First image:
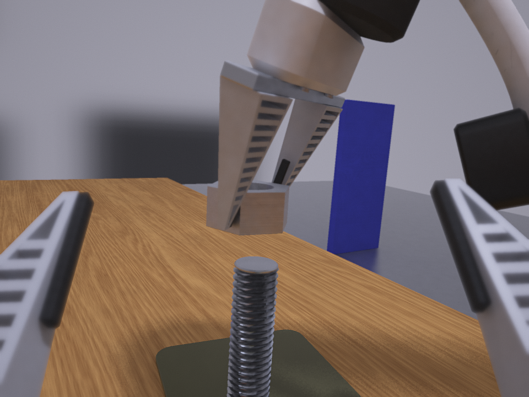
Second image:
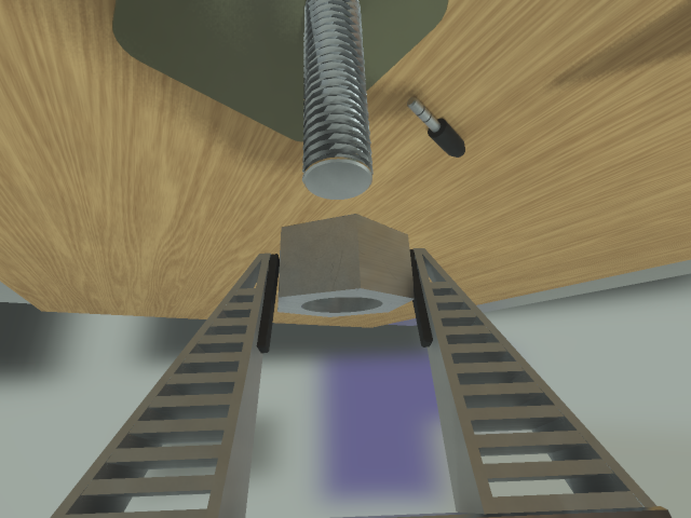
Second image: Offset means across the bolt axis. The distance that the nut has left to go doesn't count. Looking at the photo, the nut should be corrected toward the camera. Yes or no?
Yes
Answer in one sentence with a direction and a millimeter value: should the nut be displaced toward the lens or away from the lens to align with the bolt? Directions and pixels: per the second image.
It should be displaced 6.3 mm toward the lens.
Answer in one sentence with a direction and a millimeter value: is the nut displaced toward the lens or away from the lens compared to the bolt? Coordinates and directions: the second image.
It is displaced 6.3 mm away from the lens.
